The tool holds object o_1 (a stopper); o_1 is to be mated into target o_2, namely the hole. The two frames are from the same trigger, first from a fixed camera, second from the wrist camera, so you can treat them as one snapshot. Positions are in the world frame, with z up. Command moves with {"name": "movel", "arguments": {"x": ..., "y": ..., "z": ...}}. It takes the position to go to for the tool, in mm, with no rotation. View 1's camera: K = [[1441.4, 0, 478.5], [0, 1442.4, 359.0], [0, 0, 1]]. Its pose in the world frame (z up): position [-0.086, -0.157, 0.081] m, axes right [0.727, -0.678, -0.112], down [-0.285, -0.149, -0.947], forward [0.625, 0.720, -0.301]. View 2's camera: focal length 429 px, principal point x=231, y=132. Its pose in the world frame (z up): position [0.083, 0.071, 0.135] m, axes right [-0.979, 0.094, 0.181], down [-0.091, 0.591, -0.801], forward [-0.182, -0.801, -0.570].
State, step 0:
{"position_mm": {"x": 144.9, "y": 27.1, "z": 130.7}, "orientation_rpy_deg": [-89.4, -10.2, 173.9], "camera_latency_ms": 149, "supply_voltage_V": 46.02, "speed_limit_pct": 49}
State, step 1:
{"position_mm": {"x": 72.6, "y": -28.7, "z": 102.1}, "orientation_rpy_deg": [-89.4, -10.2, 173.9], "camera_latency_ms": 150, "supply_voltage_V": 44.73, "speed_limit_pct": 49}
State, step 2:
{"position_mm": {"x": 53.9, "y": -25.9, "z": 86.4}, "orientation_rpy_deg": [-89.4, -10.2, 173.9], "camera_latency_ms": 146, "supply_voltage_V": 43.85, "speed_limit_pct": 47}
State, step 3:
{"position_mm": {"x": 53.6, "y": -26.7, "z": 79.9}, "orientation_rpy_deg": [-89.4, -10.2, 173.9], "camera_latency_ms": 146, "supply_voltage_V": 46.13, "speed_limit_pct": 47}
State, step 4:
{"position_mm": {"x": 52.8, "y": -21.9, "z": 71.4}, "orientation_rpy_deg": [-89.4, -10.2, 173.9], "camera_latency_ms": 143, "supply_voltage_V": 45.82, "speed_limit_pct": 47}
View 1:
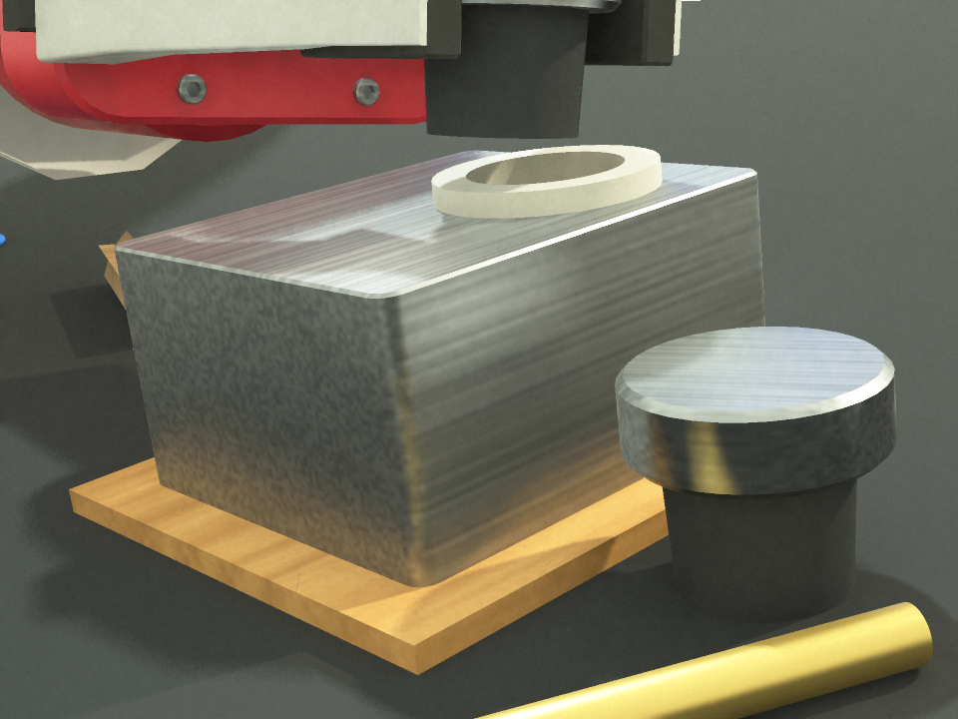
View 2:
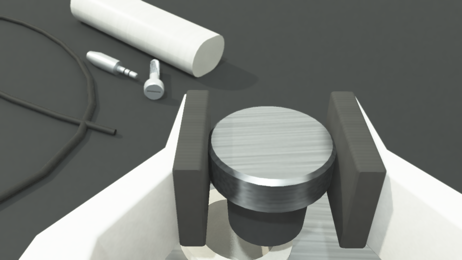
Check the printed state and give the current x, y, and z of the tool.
{"x": 52.8, "y": -21.9, "z": 71.4}
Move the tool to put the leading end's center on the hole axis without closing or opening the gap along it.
{"name": "movel", "arguments": {"x": 59.8, "y": -22.5, "z": 71.4}}
